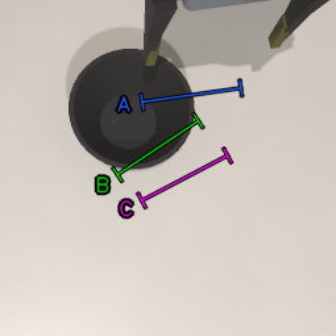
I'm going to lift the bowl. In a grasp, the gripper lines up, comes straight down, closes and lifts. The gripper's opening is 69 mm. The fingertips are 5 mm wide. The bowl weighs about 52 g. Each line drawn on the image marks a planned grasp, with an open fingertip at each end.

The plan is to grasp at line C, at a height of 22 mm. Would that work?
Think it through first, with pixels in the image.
Open fingertips: (141, 200) and (227, 155)
Way in: clear.
Between the pads: nothing. They close 13 mm to the side of it.
Answer: No.
